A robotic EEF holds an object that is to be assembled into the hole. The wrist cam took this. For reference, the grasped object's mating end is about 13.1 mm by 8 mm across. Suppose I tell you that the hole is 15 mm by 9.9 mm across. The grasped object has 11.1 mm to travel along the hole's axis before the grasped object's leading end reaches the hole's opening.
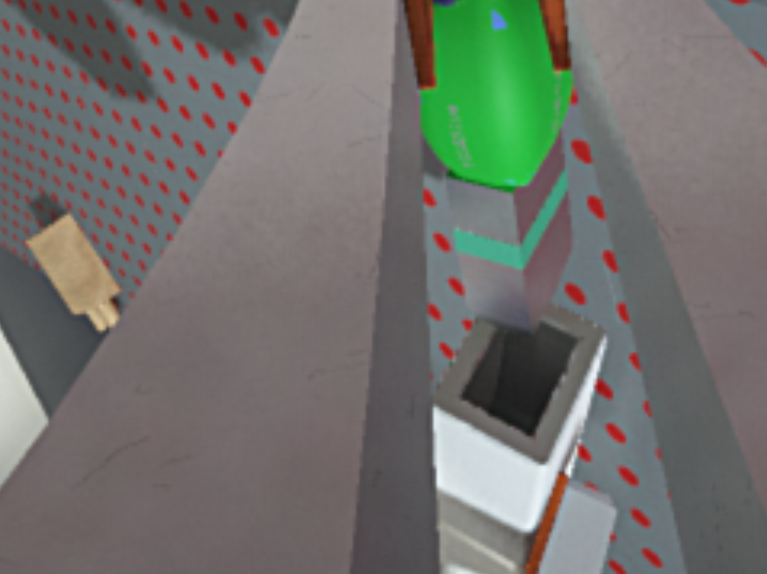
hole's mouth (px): (521, 365)

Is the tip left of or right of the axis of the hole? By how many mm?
left, 0.8 mm
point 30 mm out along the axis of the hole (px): (554, 202)

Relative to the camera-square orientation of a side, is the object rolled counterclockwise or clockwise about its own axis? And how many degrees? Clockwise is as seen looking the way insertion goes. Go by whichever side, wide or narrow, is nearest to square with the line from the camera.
clockwise, 30°
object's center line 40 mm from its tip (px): (488, 28)
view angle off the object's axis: 42°
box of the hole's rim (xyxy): [459, 302, 579, 435]

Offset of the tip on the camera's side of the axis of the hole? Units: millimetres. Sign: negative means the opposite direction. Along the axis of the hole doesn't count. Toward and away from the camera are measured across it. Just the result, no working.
-0.1

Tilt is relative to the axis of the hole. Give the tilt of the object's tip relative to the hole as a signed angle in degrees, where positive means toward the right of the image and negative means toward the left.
+13°

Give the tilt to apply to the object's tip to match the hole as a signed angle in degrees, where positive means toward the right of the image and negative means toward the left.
-13°
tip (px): (526, 307)

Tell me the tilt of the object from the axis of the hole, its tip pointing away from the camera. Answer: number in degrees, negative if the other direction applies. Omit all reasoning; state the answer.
-4

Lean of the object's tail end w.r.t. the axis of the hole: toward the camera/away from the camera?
away
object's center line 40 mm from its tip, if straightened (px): (575, 55)
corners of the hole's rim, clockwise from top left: (511, 302), (579, 336), (533, 435), (459, 395)
